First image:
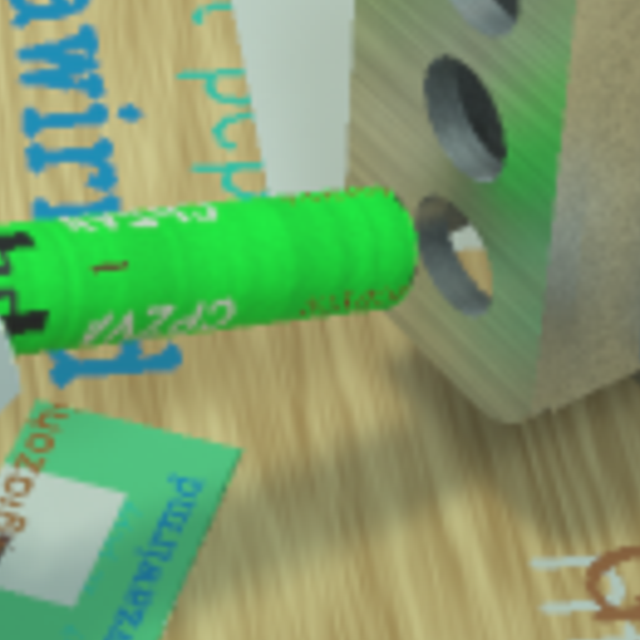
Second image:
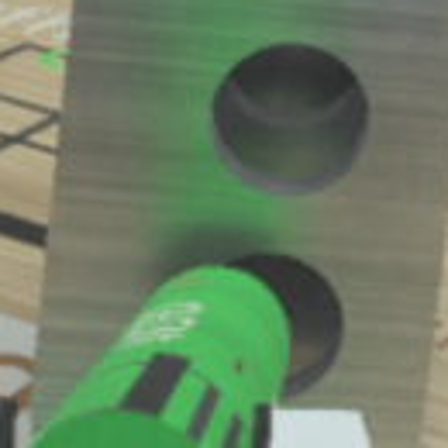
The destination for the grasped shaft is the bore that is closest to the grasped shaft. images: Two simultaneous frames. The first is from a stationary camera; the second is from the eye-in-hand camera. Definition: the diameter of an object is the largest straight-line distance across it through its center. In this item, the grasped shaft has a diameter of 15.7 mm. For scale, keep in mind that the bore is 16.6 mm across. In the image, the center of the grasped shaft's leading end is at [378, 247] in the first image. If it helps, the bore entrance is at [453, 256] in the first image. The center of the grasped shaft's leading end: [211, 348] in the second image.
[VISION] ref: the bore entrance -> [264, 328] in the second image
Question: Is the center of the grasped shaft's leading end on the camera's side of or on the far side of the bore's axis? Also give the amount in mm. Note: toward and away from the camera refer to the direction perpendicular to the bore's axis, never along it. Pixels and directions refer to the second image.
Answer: Camera's side, 1.5 mm
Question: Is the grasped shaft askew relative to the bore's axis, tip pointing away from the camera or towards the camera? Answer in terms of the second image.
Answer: Away
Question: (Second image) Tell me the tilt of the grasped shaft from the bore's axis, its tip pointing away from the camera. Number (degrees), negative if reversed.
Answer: 18
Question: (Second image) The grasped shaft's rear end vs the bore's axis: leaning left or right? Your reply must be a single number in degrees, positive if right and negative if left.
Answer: -3
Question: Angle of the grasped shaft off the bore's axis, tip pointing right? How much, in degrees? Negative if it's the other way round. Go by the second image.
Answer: 3
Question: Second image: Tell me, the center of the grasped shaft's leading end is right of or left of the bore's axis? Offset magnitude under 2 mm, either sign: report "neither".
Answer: Left
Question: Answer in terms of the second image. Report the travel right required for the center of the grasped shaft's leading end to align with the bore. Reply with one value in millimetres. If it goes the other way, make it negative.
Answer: 5.2
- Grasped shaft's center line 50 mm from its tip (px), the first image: [41, 286]
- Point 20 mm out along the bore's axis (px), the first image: [322, 315]
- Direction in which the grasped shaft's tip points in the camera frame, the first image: [0.85, -0.10, 0.52]
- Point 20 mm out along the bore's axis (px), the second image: [256, 428]
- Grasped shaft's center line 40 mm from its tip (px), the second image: [170, 426]
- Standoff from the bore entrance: 7.9 mm
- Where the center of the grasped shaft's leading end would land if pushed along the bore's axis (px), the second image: [216, 311]
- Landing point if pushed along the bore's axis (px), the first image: [429, 224]
